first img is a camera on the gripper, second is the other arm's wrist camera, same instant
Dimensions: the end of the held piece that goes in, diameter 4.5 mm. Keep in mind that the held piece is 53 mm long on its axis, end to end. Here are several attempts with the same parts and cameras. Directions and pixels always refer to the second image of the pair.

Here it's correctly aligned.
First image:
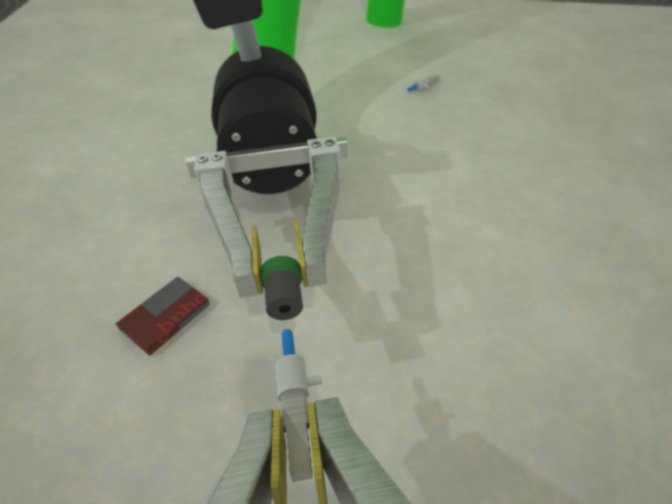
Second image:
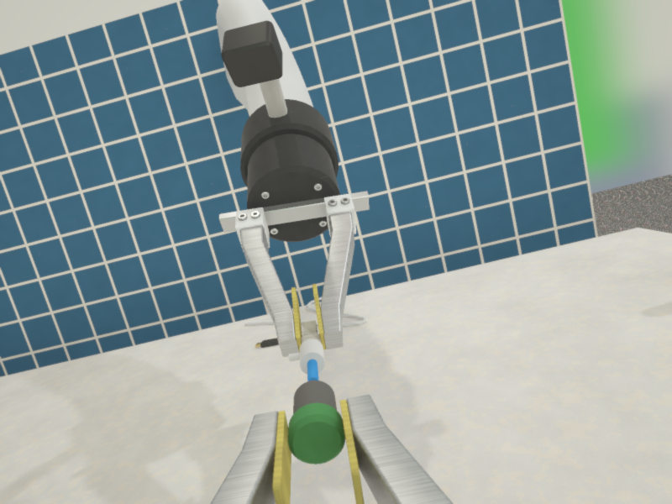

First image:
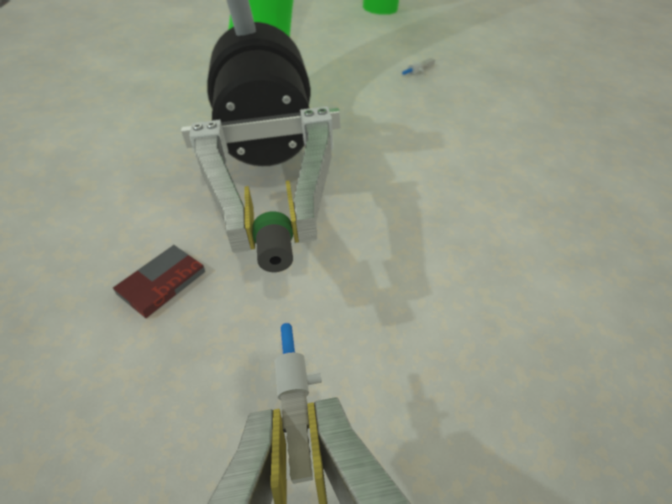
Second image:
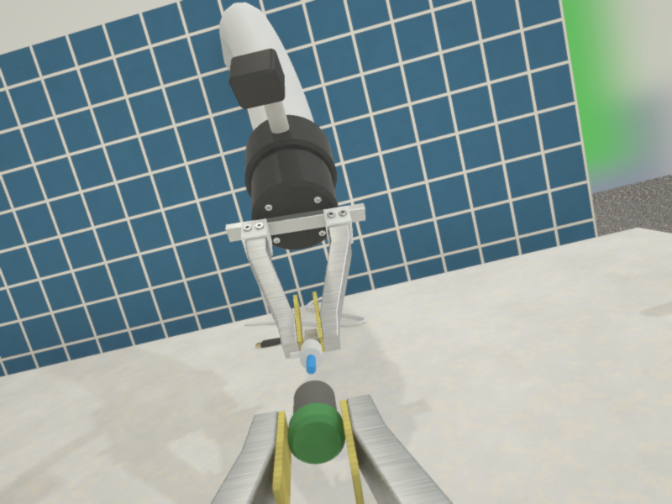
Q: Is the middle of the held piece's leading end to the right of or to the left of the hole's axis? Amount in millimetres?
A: left, 0.7 mm
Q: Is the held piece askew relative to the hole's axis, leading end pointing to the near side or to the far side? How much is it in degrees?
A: near side, 8°
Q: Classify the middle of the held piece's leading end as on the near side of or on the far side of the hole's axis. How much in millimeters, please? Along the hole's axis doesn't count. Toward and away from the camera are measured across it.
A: far side, 5.7 mm
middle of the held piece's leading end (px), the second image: [311, 370]

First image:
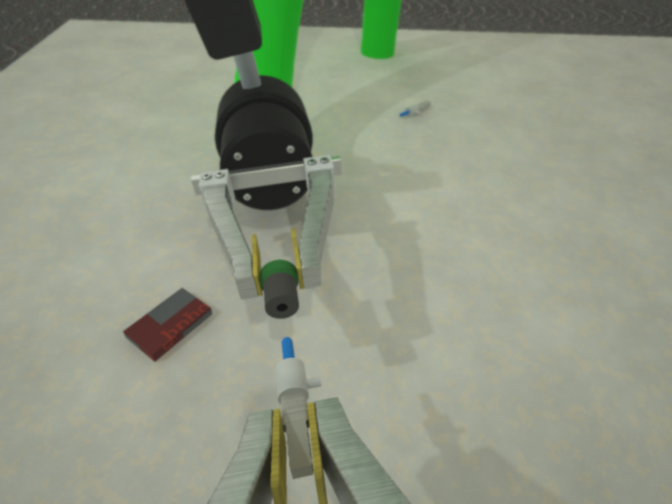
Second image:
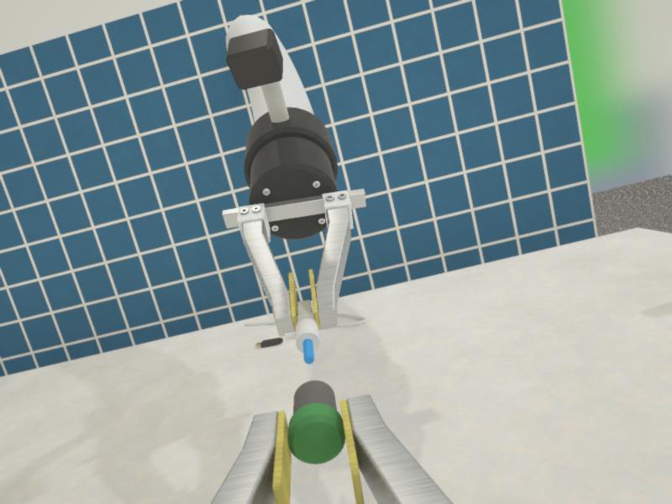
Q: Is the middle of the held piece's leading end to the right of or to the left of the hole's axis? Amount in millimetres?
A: left, 1.2 mm
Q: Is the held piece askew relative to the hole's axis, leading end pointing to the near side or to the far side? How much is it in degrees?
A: far side, 4°
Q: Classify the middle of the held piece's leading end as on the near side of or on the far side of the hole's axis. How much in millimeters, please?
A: near side, 3.7 mm
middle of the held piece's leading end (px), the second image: [309, 360]

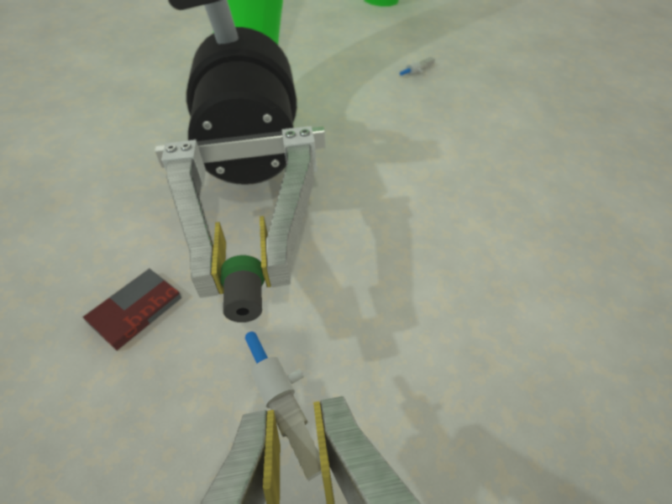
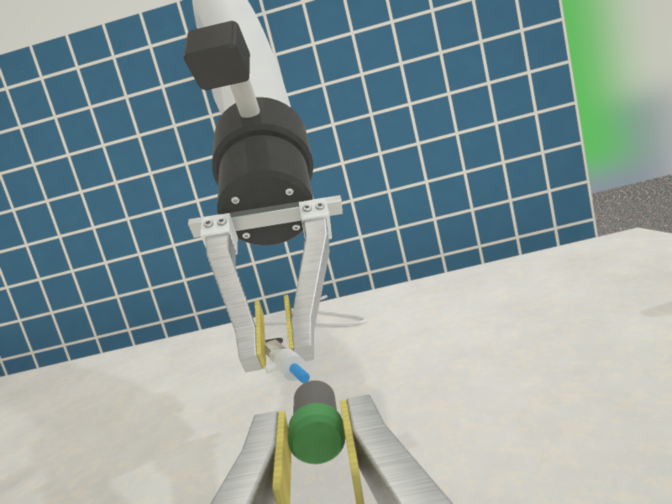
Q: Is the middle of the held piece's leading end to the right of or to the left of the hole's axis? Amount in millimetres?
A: left, 3.0 mm
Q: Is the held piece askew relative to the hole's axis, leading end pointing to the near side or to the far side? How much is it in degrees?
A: near side, 11°
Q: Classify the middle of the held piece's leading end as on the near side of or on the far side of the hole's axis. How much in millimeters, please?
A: near side, 1.2 mm
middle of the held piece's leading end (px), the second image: [305, 378]
